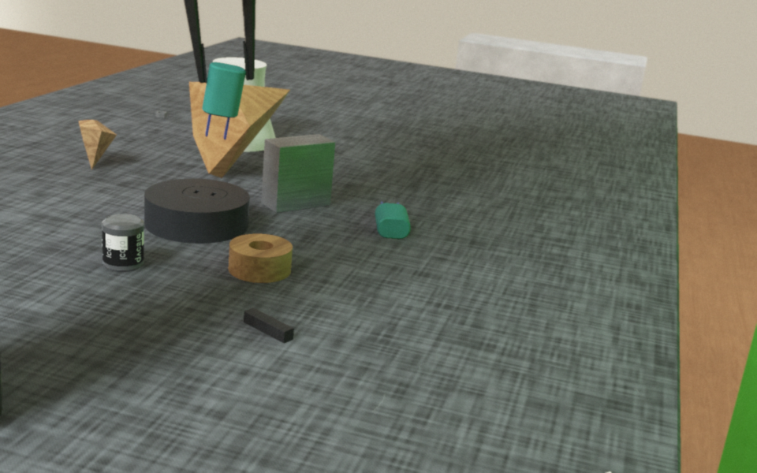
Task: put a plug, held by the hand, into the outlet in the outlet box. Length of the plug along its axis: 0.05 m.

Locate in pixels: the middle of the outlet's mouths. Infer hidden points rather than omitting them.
(204, 192)

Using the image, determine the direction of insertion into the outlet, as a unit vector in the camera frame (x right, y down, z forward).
[-0.09, 0.93, 0.35]

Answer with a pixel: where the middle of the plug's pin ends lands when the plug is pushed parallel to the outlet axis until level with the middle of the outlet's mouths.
(213, 199)

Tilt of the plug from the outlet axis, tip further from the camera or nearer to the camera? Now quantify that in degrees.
Further, 2.4°

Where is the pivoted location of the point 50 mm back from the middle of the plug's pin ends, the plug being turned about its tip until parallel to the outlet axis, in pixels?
(217, 65)

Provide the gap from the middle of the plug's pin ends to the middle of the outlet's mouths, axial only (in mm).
46.0 mm

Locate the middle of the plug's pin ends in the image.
(215, 136)

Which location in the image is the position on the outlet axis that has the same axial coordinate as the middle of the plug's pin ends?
(206, 131)

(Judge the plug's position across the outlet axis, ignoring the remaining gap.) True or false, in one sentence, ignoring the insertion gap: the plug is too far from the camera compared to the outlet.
False, it is not too far from the camera.

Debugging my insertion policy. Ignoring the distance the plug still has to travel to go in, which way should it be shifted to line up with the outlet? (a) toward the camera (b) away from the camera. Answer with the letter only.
b

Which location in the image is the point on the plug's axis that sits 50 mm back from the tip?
(228, 67)

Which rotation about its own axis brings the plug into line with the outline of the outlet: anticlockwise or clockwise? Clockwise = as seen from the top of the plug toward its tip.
Clockwise

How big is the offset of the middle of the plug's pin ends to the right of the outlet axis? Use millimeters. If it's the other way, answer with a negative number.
6.2

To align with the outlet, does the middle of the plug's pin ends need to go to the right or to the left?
Left

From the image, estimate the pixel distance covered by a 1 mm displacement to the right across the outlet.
1.4

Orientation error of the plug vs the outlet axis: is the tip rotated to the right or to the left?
Left
